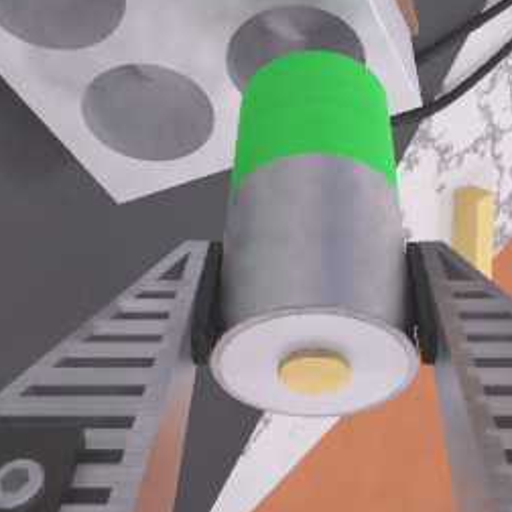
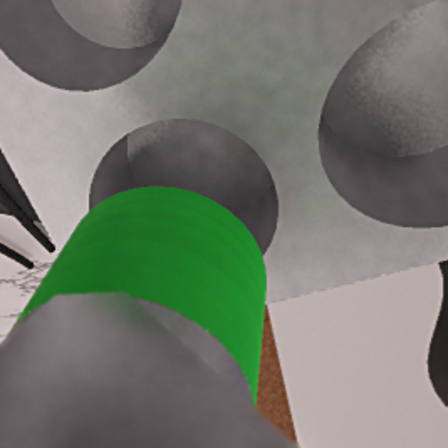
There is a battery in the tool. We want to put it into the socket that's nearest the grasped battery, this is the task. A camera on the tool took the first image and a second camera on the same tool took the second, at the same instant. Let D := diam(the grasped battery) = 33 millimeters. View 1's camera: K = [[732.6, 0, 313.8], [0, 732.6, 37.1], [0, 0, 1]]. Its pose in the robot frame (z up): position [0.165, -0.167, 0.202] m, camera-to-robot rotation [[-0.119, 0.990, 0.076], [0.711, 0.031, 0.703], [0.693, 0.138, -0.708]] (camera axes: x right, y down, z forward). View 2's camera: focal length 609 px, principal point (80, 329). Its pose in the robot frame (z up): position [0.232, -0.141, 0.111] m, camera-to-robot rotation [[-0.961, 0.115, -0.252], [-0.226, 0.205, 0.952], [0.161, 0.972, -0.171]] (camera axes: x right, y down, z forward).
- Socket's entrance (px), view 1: (295, 63)
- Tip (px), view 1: (314, 107)
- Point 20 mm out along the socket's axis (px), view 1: (293, 119)
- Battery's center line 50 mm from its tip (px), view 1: (314, 305)
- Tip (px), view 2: (161, 280)
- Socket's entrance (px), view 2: (179, 213)
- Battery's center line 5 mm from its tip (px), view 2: (156, 296)
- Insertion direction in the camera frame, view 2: [0.28, -0.58, 0.76]
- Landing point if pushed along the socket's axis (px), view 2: (177, 235)
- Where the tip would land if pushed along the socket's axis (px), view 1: (314, 63)
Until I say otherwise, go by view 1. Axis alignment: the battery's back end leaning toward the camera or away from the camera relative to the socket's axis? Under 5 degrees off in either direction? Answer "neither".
neither
